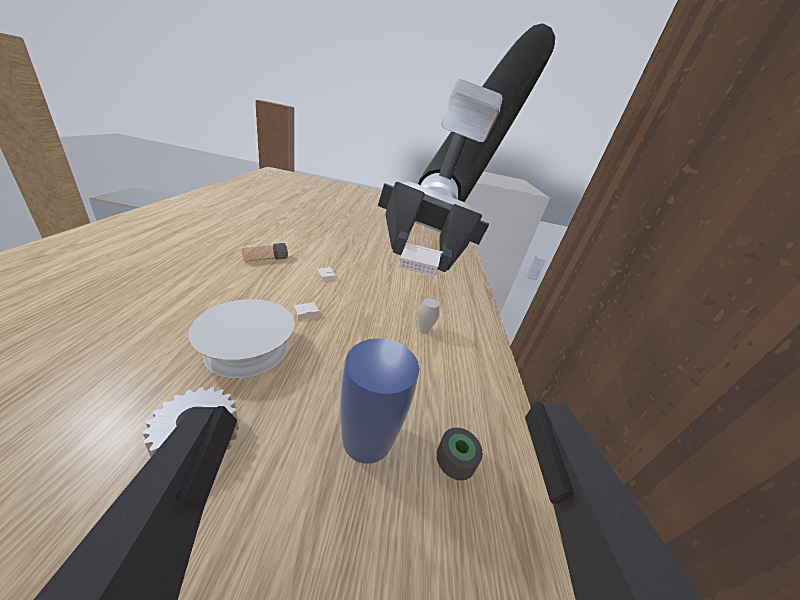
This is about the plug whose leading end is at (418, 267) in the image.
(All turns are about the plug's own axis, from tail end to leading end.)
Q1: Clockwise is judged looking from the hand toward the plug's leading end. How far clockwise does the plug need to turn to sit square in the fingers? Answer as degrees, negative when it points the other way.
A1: -8
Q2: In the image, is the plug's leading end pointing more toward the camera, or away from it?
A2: Toward
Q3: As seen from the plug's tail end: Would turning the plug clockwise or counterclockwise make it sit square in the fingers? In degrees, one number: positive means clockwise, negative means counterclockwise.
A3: -8
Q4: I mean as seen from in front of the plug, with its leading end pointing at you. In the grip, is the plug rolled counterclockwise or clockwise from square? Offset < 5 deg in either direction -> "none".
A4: Counterclockwise
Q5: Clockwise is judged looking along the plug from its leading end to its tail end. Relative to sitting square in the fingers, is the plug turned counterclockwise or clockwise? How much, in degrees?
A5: 8 deg counterclockwise
